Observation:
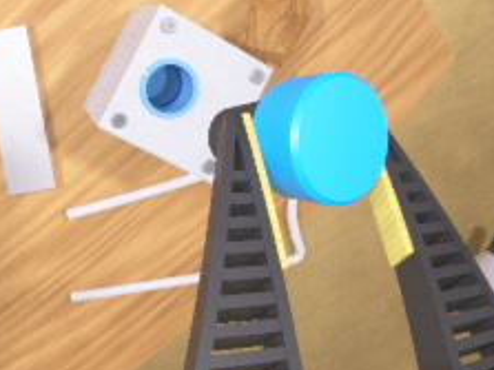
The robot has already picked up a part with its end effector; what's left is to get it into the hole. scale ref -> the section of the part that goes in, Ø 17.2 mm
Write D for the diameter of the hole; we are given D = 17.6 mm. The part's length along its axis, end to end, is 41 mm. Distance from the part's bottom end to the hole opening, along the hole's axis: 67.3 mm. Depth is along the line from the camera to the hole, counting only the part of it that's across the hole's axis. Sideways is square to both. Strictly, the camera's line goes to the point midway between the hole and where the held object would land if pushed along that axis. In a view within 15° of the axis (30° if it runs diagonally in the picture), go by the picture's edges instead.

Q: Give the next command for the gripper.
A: Swing the part's rear end 14 degrees down in the image and 3 degrees toward the camera, pivoting on its leading end. Move the part 3.7 mm up in the image. Then guide it straight in.
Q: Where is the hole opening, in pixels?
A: (170, 88)
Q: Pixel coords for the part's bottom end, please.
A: (233, 136)
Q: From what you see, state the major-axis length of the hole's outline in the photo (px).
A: 50
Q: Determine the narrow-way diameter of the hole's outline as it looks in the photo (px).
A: 47
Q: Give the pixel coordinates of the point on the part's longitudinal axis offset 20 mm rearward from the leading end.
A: (281, 137)
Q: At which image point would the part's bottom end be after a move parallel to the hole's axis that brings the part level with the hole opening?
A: (164, 97)
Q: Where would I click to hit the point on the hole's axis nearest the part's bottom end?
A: (241, 123)
